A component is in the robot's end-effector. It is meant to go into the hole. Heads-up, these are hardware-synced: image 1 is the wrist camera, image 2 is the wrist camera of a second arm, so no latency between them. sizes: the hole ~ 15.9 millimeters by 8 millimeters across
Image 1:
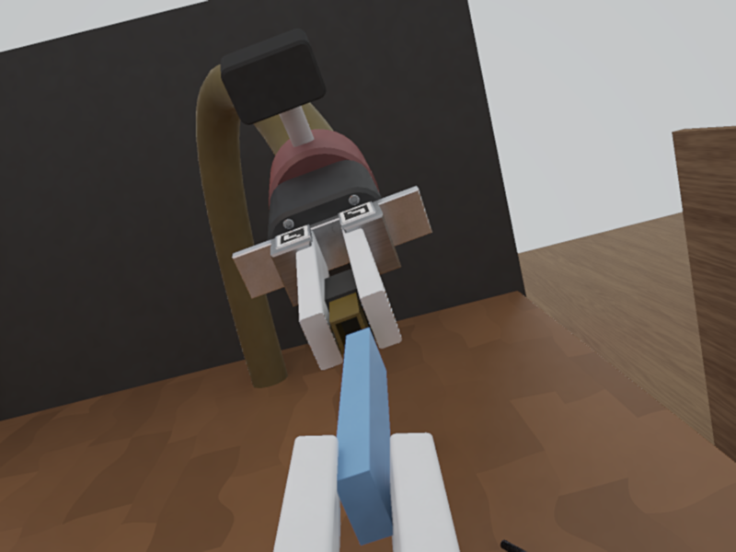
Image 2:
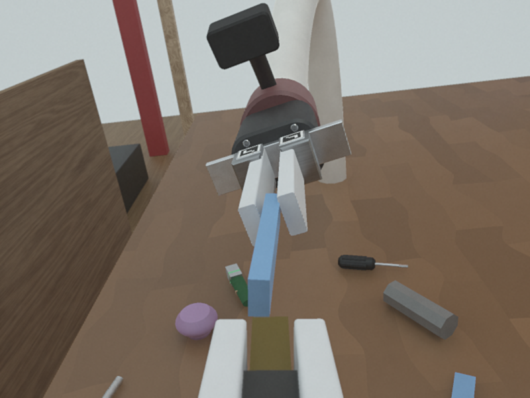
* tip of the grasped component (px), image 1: (366, 353)
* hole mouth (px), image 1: (353, 340)
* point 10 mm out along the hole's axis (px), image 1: (355, 350)
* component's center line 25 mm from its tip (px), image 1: (366, 386)
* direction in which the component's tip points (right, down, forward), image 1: [-0.01, -0.28, 0.96]
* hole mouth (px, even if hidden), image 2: (270, 340)
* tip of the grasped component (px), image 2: (258, 298)
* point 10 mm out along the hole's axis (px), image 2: (270, 320)
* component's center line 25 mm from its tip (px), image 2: (264, 262)
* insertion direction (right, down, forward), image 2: [0.00, 0.39, -0.92]
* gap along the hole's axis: 0.0203 m
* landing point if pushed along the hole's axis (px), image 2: (257, 336)
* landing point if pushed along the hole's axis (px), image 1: (362, 332)

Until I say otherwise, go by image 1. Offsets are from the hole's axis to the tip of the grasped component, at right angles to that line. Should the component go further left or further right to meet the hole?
left

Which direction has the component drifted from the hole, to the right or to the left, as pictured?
It has drifted to the right.

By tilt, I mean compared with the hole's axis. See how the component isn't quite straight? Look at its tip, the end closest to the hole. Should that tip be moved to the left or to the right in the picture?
Left

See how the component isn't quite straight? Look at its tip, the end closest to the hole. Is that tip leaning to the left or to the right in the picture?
Right

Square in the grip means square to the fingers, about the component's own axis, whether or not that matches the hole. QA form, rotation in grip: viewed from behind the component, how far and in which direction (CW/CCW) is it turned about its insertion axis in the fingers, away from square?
19.6° CCW

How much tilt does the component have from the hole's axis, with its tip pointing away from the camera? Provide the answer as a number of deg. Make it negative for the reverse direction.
-0.9

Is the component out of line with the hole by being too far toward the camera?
Yes

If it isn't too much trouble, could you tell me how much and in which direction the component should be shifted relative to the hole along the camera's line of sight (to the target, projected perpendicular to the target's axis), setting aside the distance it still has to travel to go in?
2.4 mm away from the camera

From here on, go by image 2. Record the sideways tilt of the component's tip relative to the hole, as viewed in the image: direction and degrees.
Left, 4.1°

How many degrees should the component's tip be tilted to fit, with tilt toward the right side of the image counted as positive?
4.1°

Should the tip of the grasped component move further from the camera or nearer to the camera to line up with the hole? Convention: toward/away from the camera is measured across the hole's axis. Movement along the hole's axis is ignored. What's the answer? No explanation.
further

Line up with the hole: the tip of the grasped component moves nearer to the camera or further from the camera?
further

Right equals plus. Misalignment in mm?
-4.0 mm

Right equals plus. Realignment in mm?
4.0 mm
